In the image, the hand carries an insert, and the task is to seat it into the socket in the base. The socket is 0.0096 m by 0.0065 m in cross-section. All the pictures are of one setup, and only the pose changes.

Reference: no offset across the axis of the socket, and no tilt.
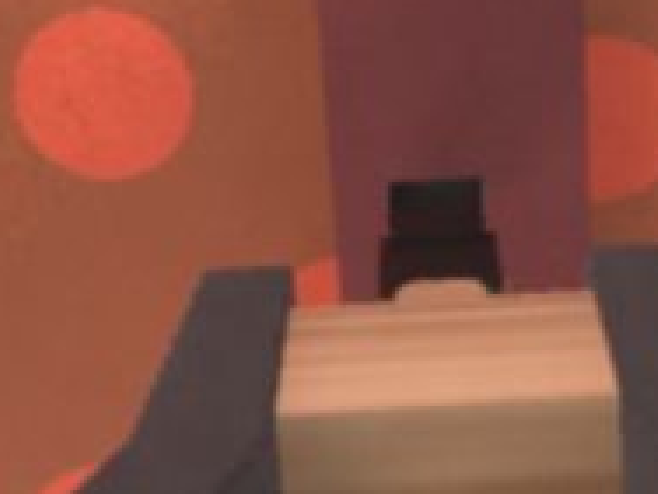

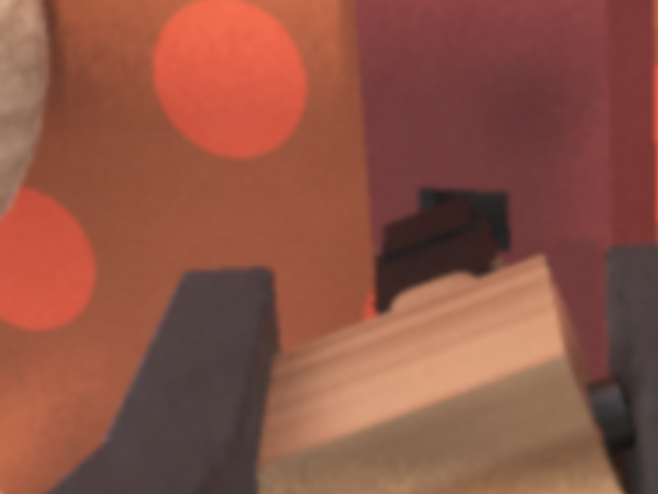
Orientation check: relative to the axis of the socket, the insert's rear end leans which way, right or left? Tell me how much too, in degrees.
right, 18°
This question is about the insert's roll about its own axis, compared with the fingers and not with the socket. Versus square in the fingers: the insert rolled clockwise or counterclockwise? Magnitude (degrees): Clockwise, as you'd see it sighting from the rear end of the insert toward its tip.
counterclockwise, 18°

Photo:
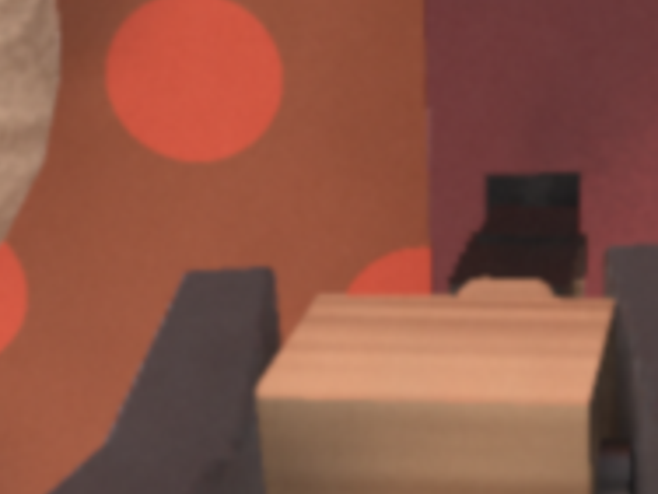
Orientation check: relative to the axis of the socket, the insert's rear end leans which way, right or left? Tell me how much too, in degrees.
left, 11°
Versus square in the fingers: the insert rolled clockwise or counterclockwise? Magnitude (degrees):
0°

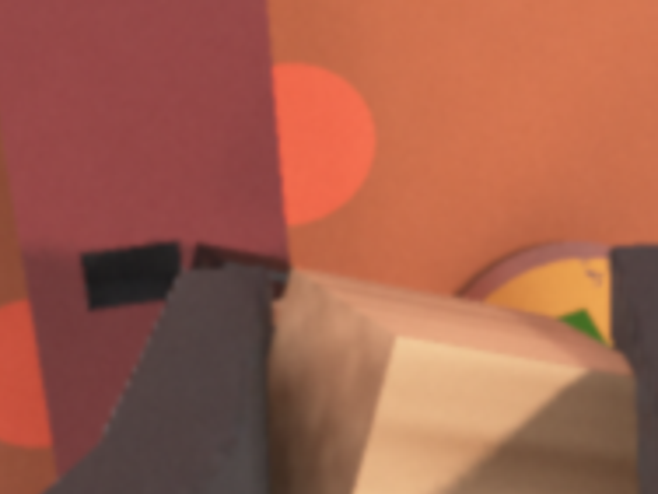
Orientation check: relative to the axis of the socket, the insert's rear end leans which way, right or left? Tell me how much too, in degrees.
right, 14°
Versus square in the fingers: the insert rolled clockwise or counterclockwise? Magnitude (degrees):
clockwise, 20°

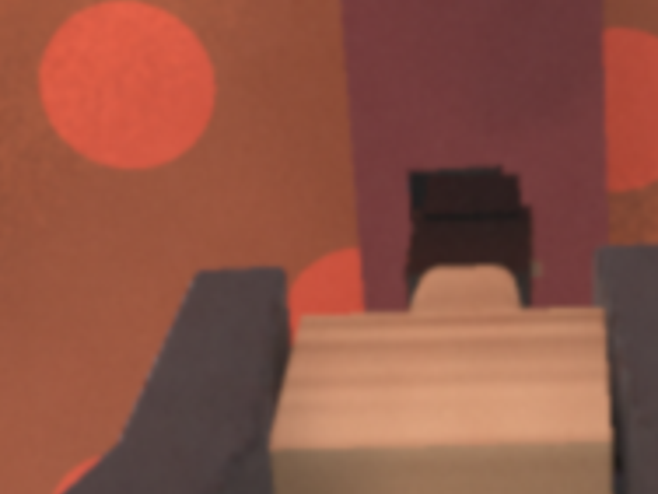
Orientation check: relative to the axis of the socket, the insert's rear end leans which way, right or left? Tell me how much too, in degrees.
left, 5°
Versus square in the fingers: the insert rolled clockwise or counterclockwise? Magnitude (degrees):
0°

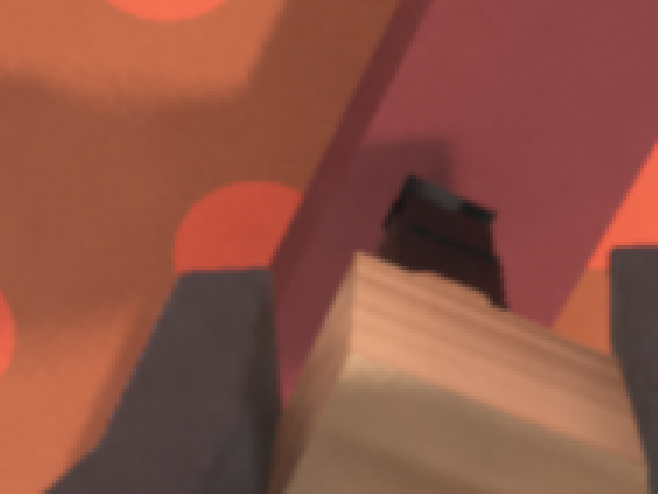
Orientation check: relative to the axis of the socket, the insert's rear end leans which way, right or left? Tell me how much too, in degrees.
right, 1°
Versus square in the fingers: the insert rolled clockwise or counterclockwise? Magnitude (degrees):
clockwise, 27°

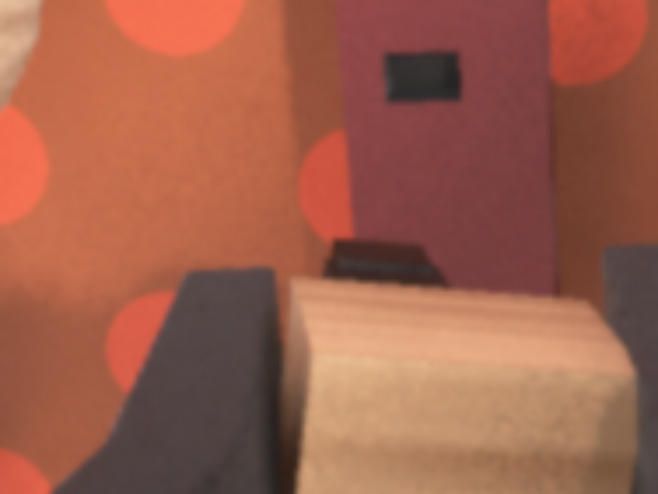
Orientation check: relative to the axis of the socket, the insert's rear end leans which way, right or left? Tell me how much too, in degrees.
right, 10°
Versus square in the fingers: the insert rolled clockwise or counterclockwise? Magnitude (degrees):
clockwise, 10°

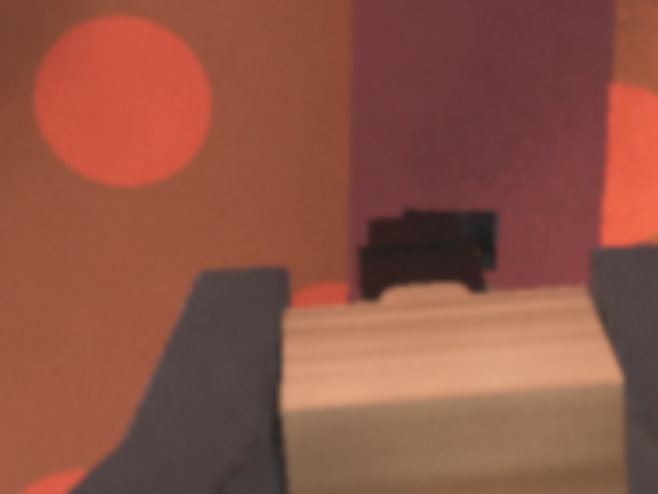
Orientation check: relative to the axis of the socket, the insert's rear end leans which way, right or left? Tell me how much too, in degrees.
right, 2°
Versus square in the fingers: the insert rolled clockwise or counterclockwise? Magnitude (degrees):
0°
